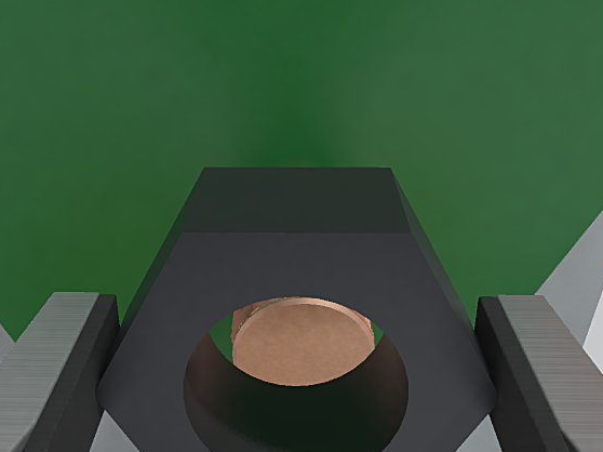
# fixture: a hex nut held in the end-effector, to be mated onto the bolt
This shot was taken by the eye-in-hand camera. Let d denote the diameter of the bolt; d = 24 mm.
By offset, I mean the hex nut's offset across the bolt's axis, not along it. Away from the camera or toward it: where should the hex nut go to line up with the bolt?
Away from it
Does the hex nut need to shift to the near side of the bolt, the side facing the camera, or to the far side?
far
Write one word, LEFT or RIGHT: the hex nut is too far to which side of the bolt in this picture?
LEFT
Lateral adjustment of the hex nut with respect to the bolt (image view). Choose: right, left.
Right
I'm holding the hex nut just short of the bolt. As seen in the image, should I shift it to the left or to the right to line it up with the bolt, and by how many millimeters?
To the right, 0.8 mm
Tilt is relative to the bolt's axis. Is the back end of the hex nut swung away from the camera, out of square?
No
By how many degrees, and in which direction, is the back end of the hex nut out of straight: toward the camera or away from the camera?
9.2°, toward the camera
